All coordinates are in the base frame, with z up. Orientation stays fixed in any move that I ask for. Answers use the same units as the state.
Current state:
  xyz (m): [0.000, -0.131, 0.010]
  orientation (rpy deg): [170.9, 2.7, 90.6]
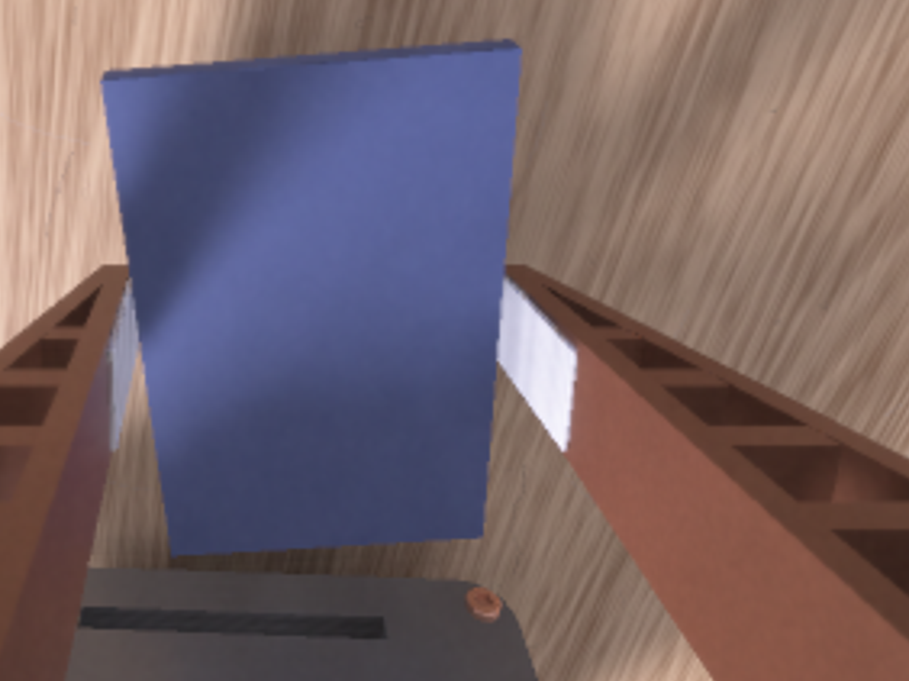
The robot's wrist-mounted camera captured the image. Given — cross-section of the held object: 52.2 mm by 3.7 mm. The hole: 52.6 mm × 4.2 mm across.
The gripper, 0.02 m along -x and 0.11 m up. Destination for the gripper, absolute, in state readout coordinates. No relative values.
[-0.020, -0.131, 0.120]
